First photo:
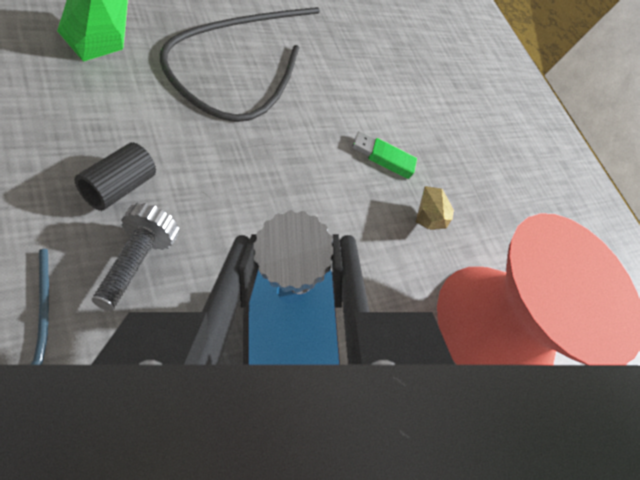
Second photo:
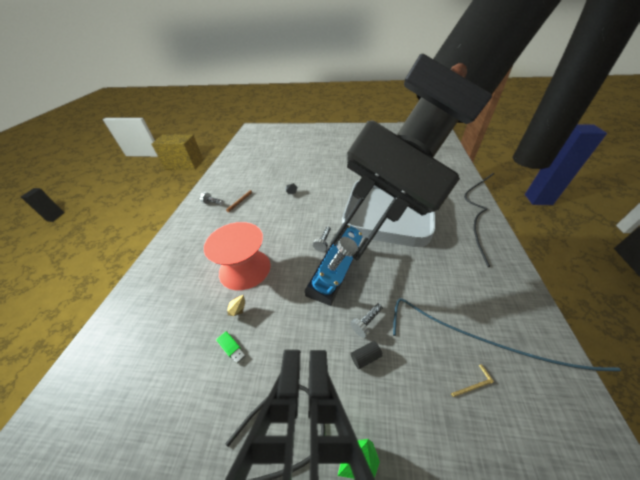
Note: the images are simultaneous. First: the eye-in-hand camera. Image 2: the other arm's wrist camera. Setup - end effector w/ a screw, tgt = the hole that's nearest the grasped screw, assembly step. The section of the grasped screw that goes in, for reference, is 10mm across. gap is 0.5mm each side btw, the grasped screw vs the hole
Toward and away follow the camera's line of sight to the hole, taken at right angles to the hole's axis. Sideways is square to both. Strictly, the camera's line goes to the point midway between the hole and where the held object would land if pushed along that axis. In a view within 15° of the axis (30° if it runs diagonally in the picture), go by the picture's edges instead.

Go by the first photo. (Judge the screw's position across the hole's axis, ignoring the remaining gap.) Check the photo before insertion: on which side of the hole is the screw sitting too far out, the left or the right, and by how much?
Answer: The right, 3.4 mm
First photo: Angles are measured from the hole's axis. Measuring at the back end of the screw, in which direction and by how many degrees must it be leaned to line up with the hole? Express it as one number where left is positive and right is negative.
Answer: -2°
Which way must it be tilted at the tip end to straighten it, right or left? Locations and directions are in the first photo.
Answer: left
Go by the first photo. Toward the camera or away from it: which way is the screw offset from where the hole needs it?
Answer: Away
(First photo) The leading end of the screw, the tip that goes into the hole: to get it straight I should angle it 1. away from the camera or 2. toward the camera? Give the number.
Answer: 2
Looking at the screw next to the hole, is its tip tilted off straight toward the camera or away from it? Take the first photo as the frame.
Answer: Its tip is tilted off away from the camera.
